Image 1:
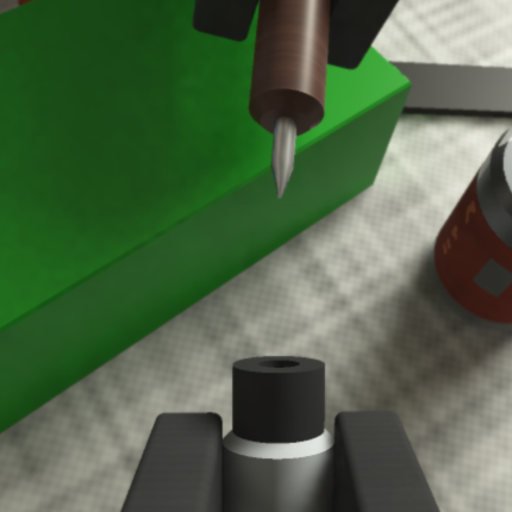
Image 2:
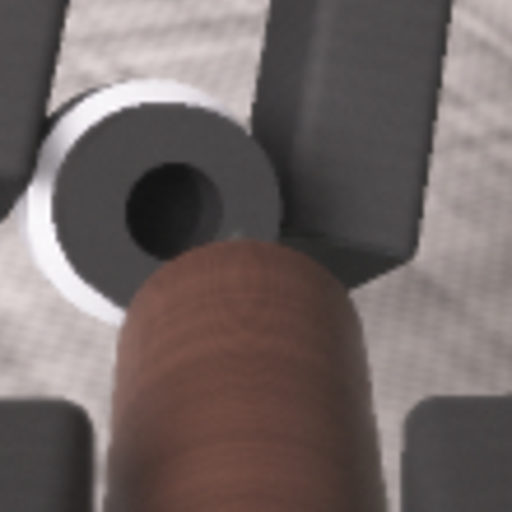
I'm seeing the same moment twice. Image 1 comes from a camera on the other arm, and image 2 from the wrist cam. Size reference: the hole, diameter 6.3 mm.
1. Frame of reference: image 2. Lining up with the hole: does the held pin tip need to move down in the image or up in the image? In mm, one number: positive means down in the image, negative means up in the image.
0.0
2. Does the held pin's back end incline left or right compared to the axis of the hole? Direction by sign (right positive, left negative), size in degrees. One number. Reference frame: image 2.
-8
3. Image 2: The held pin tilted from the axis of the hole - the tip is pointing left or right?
right
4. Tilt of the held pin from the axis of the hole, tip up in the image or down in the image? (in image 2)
up
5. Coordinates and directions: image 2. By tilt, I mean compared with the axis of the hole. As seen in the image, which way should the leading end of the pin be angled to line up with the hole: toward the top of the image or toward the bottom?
bottom
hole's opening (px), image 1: [279, 363]
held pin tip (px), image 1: [279, 197]
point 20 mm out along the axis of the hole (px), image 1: [279, 229]
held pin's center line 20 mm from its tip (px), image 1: [288, 83]
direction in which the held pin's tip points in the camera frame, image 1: [-0.06, 0.94, -0.33]
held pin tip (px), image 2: [238, 233]
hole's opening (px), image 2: [174, 211]
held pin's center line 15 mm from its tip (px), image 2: [241, 358]
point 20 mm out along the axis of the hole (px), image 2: [223, 228]
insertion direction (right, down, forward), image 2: [-0.21, 0.09, 0.97]
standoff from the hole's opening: 24.8 mm
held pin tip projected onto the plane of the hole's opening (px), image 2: [174, 211]
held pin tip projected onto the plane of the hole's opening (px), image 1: [278, 363]
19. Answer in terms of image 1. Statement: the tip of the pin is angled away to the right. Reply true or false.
false
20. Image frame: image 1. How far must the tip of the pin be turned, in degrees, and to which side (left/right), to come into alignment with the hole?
4 degrees, right
